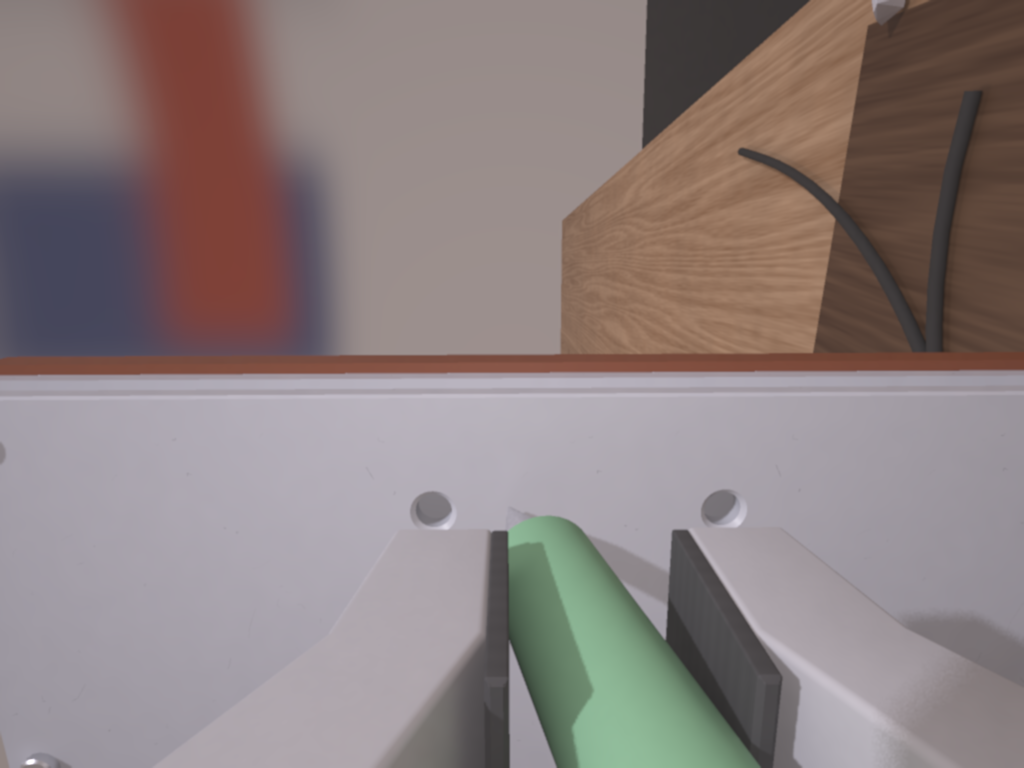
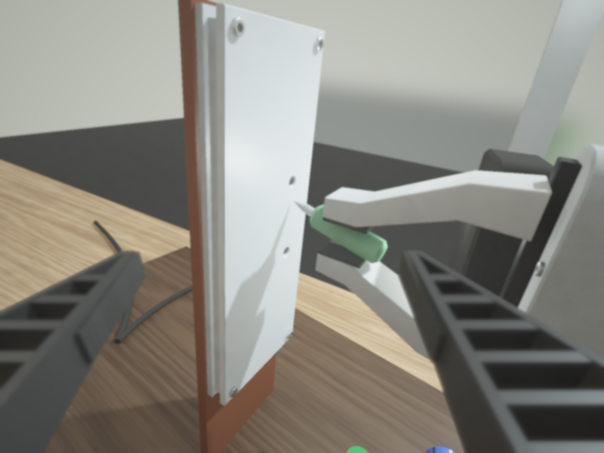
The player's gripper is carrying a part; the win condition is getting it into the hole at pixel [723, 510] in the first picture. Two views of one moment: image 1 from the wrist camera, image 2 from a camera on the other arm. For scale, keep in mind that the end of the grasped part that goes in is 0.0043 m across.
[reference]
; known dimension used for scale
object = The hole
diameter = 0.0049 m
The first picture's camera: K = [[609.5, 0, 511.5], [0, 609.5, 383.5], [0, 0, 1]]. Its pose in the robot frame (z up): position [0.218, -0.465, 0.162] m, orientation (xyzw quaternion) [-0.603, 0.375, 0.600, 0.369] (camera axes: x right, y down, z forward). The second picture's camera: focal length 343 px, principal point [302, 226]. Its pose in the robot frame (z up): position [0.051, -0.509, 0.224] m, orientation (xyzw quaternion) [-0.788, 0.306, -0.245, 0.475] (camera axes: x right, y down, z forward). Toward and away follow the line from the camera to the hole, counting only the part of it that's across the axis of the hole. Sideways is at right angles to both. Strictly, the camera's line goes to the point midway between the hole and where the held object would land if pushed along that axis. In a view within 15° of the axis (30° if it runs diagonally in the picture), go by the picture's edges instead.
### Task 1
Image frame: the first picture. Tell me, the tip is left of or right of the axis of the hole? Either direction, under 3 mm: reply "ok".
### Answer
left

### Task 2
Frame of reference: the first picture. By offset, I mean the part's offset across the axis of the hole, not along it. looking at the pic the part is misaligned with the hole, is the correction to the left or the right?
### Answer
to the right

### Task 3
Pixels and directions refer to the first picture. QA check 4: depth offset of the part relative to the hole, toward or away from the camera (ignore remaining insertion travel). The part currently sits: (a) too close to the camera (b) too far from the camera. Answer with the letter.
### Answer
a

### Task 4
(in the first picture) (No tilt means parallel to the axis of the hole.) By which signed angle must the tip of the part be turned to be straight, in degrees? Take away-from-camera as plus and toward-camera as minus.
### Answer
+5°

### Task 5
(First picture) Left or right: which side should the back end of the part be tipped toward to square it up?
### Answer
Left

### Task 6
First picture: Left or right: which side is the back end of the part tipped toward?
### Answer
Right
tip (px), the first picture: [509, 508]
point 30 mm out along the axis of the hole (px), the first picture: [842, 664]
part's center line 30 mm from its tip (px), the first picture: [592, 659]
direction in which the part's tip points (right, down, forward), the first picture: [-0.24, -0.24, 0.94]
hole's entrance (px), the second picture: [286, 252]
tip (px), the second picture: [294, 201]
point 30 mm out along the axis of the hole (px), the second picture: [336, 272]
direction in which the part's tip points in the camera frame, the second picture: [-0.80, -0.50, 0.33]
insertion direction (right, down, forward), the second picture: [-0.85, -0.30, 0.44]
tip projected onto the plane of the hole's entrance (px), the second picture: [292, 200]
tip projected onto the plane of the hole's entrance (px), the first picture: [509, 504]

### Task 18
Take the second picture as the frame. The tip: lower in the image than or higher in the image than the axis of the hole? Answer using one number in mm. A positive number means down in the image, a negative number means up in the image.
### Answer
-25.8

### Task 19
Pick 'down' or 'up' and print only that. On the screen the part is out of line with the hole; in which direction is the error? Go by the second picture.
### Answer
up
